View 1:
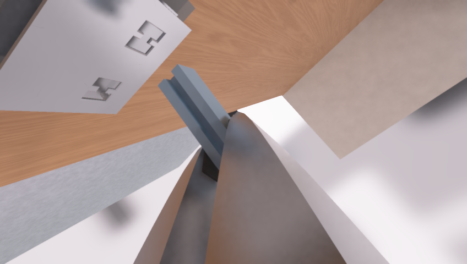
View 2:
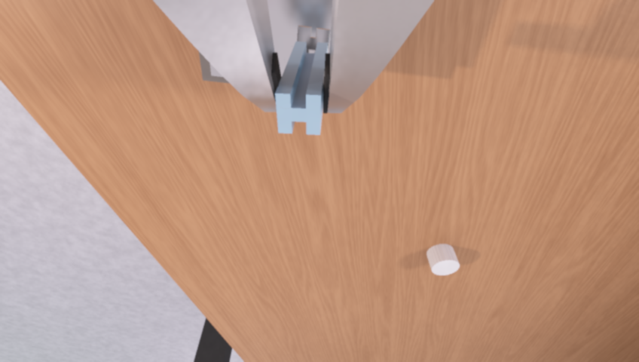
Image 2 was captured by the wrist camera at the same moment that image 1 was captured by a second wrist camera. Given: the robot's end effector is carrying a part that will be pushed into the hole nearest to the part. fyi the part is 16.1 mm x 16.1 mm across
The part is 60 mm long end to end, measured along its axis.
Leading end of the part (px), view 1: x=176, y=76
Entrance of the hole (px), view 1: x=146, y=39
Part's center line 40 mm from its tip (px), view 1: x=220, y=135
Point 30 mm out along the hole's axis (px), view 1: x=178, y=77
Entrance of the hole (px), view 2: x=312, y=44
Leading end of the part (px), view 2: x=311, y=58
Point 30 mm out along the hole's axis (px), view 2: x=311, y=62
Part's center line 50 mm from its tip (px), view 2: x=301, y=102
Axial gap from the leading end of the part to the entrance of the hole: 29.7 mm
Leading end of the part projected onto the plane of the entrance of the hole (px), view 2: x=312, y=40
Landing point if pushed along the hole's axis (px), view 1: x=143, y=38
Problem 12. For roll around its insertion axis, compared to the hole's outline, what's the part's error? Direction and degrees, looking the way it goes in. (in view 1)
Counterclockwise 5.9°
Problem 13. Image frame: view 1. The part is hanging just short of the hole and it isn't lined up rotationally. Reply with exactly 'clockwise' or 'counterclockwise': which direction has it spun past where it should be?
counterclockwise
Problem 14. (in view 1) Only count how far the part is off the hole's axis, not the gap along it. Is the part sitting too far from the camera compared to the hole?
No
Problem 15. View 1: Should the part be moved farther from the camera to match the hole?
Yes
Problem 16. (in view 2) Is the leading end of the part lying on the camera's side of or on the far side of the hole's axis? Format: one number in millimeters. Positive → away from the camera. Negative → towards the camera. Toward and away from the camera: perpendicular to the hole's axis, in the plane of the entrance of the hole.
-2.1
